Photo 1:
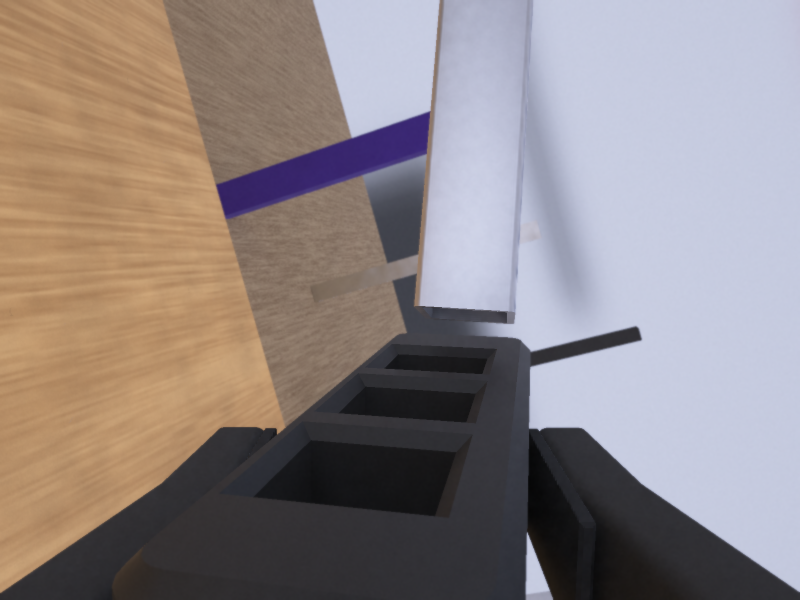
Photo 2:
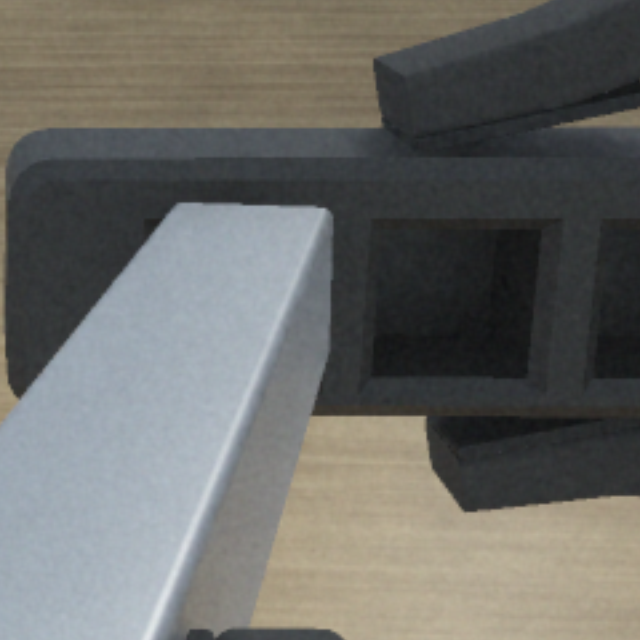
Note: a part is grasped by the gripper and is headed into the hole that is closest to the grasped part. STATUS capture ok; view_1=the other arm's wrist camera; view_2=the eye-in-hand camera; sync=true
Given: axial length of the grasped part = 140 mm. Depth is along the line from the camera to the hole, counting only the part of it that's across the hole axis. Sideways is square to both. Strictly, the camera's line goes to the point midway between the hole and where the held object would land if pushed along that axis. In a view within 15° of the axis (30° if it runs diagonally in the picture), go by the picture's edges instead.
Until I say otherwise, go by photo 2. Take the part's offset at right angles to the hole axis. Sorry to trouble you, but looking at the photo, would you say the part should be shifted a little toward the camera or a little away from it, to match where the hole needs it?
away
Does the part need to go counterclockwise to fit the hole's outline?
No
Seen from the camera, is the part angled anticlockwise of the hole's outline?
Yes
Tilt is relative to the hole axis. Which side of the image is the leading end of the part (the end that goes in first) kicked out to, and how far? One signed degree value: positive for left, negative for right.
-14°
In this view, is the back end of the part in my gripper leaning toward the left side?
Yes
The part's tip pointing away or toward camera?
away
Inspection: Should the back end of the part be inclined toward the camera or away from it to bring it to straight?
The back end should be inclined 9° away from the camera.
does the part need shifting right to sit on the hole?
no
